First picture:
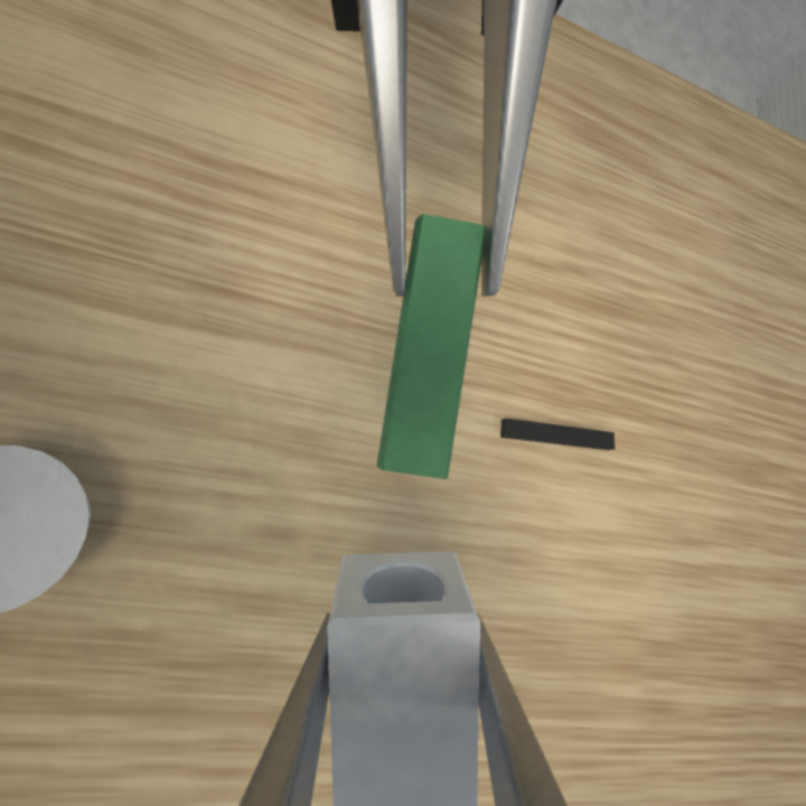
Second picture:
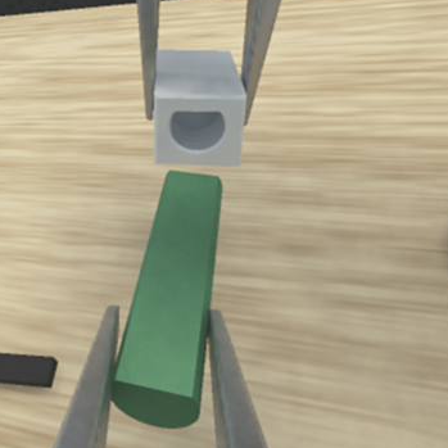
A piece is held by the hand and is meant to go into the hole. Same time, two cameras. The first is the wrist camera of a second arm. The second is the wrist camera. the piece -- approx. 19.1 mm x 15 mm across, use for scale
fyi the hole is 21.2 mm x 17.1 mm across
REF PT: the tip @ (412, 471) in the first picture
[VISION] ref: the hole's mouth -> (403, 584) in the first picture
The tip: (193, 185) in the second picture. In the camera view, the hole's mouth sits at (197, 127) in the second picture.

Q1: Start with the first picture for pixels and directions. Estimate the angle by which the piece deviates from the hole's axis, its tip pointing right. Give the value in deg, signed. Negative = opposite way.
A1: -9.3

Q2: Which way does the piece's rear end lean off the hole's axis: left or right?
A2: right

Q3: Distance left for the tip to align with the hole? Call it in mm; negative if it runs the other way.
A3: 2.4

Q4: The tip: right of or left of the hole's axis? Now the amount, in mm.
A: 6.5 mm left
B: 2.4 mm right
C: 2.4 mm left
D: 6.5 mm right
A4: B

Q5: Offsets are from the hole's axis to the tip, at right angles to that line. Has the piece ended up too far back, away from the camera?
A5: Yes

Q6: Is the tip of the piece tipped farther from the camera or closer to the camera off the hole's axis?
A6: closer
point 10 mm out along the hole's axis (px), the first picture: (403, 547)
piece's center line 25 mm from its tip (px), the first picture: (426, 377)
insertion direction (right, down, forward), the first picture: [0.01, 0.99, 0.12]
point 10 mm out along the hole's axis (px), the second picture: (199, 141)
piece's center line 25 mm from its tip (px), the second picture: (182, 246)
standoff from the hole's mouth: 28.2 mm
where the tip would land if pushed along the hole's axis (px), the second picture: (189, 141)
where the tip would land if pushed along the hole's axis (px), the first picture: (412, 571)

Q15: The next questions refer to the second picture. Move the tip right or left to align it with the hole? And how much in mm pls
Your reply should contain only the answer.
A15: 3.4 mm right

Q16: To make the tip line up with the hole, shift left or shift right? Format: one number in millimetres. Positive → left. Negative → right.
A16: -3.4
